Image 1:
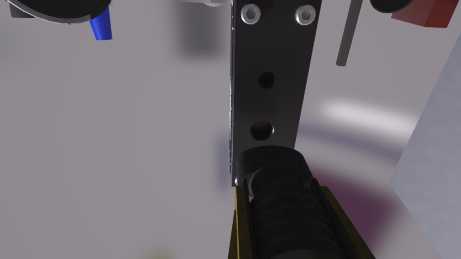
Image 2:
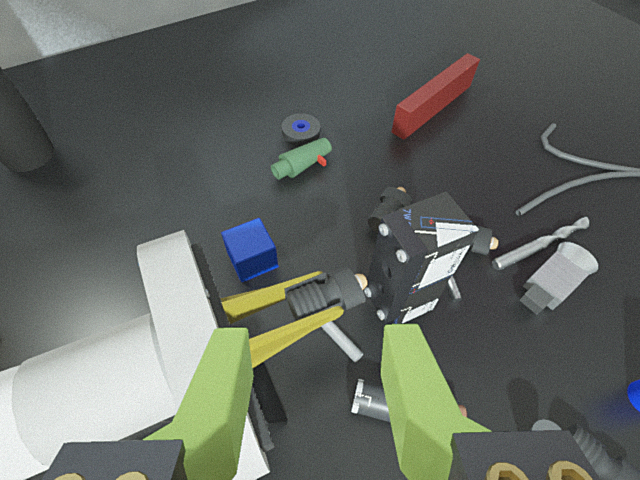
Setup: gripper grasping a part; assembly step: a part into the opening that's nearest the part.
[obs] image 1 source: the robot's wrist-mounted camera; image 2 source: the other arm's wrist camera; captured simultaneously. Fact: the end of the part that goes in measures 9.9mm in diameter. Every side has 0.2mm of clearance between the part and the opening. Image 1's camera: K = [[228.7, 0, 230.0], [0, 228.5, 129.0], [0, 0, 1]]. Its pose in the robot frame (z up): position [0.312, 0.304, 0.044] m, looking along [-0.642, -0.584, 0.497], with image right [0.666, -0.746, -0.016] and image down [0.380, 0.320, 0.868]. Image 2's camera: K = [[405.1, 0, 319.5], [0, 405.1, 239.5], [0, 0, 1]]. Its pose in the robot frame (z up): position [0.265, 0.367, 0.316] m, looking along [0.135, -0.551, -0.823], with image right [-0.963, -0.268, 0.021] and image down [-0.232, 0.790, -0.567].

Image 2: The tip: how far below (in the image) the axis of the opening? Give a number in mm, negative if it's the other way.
0.0
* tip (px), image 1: (267, 151)
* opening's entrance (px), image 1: (262, 130)
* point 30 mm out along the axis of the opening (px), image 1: (274, 173)
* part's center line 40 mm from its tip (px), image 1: (291, 243)
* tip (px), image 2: (364, 279)
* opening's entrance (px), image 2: (386, 270)
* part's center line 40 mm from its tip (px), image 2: (305, 304)
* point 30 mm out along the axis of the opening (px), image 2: (344, 288)
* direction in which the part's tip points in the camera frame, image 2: [0.90, -0.34, 0.27]
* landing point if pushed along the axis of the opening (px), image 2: (386, 270)
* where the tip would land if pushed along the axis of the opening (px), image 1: (262, 130)
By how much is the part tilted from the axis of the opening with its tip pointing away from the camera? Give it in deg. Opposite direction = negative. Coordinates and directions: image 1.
0
